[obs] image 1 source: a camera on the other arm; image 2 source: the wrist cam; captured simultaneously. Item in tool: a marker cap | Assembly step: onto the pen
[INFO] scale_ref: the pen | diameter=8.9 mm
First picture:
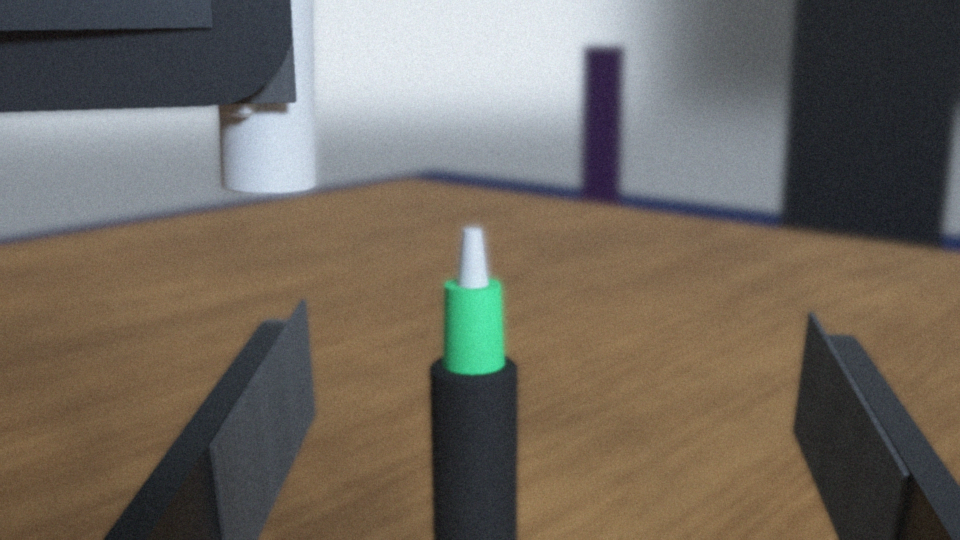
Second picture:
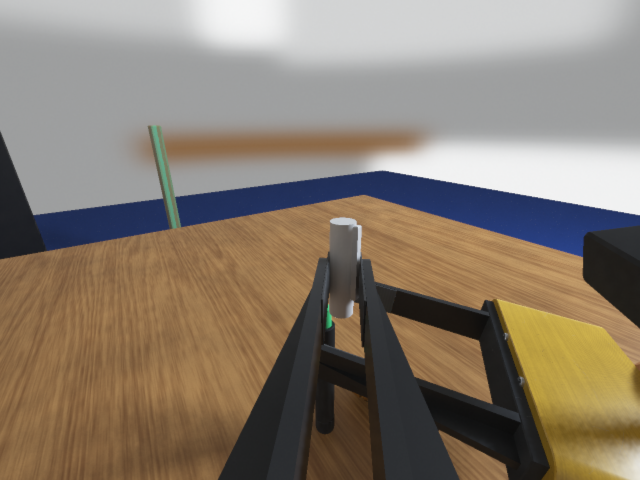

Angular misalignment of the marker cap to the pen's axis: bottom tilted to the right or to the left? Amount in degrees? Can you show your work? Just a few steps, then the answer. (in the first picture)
Bottom at (269, 187)
10 mm back along its center line: (267, 104)
If it were straight, that would be at (263, 104)
The difference has a component of 3.4 px to the right
At about 8.51 px/mm, that's 3.4 / 8.51 = 0.4 mm
Its top leans asin(0.4 / 10) = 2° that way, so its bottom points to the left
=> left, 2 deg
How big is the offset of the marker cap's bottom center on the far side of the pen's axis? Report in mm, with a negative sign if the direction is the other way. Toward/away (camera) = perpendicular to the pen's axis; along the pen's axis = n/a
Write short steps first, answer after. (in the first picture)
The first picture: bottom at (269, 187), pen at (471, 229)
The second picture: bottom at (341, 312), pen at (324, 295)
Let g be the gap along the axis, d the offset away from the first picture's camera, and s the offset to the right in the first picture
s ≈ -26.1 mm
In the first picture it looks 5.4 mm out along the axis: 0.98 g + 0.2 d + 0.02 s = 5.4
In the second picture it looks 8.1 mm across the axis (right is positive): -0.99 d + 0.14 s = 8.1
Solving: g = 8.5 mm, d = -11.9 mm
=> -11.9
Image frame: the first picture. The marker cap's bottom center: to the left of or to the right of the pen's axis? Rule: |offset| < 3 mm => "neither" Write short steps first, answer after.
Bottom at (269, 187), pen at (471, 229)
Gap along the axis ≈ 8.5 mm
Pushed straight on, it lands at (273, 254)
Its miss has a component of 198.8 px to the left
Scale that way ≈ 7.63 px/mm
Offset = 198.8 / 7.63 = 26.1 mm
=> left
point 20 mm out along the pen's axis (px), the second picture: (323, 264)
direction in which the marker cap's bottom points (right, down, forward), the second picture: [0.00, 0.94, 0.34]
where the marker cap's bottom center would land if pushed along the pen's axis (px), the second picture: (340, 326)
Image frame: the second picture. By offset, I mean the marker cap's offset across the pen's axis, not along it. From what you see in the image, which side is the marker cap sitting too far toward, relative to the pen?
The right
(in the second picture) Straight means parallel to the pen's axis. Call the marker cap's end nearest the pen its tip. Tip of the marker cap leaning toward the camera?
Yes
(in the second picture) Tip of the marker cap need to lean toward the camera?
No
